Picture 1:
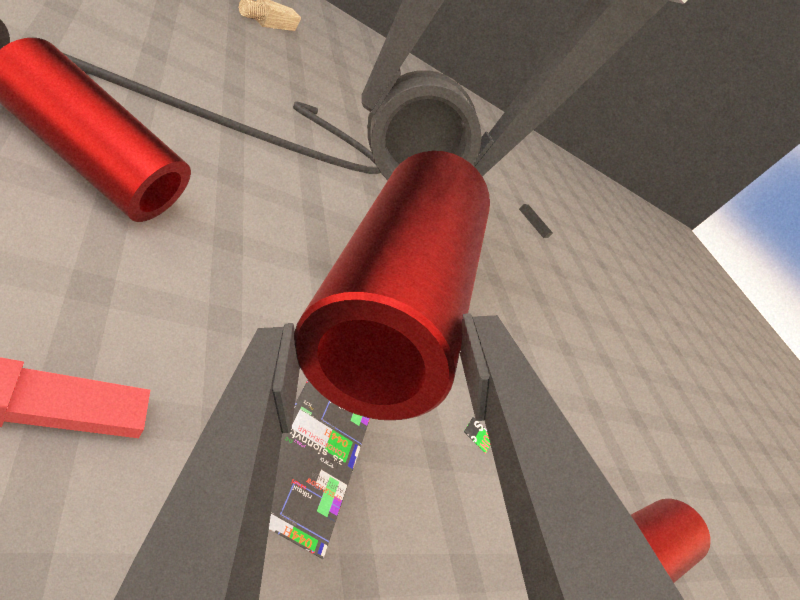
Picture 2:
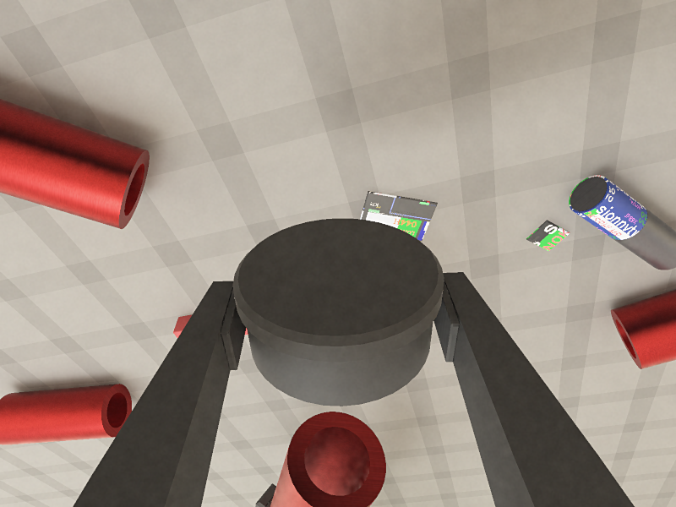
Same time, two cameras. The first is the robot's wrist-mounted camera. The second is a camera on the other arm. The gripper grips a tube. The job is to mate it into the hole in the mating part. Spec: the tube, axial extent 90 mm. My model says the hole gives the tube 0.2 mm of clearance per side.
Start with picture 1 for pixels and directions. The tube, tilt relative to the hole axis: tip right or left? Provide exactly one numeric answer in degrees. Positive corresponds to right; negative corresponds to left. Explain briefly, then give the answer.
Tip at (436, 202)
50 mm back along its center line: (407, 273)
If it were straight, that would be at (458, 274)
The difference has a component of 47.5 px left
At about 3.46 px/mm, that's 47.5 / 3.46 = 13.7 mm
Its tail end leans asin(13.7 / 50) = 16° that way, so its tip points right
Final answer: 16
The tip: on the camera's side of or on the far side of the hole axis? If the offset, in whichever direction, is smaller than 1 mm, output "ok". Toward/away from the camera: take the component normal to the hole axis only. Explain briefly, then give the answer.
Picture 1: tip at (436, 202), hole at (426, 142)
Picture 2: tip at (337, 459), hole at (340, 332)
Let g be the gap along the axis, d the offset away from picture 1's camera, and s the offset to the right in picture 1
s ≈ -3.2 mm
In picture 1 it looks 21.0 mm out along the axis: 0.33 g + 0.94 d + 0.02 s = 21.0
In picture 2 it looks 47.8 mm out along the axis: 0.72 g - 0.41 d + 0.56 s = 47.8
Solving: g = 68.0 mm, d = -1.5 mm
Final answer: Camera's side
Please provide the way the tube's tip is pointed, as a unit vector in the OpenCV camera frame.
[0.22, -0.56, 0.80]
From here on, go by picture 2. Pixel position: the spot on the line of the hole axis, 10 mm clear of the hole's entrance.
(341, 356)
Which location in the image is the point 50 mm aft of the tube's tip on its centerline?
(315, 502)
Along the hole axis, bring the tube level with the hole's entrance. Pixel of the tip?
(330, 328)
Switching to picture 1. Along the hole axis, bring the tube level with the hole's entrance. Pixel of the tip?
(419, 142)
